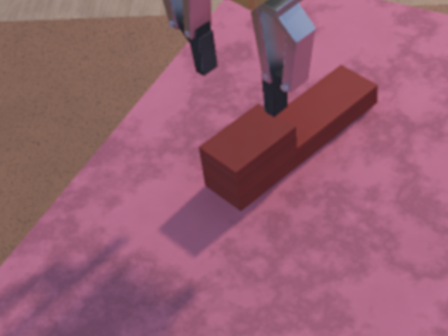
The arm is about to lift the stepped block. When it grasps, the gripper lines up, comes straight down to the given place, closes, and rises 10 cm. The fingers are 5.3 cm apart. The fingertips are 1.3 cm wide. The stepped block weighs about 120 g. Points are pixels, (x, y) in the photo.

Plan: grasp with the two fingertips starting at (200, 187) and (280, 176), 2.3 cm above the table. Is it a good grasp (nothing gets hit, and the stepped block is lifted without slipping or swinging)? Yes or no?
No
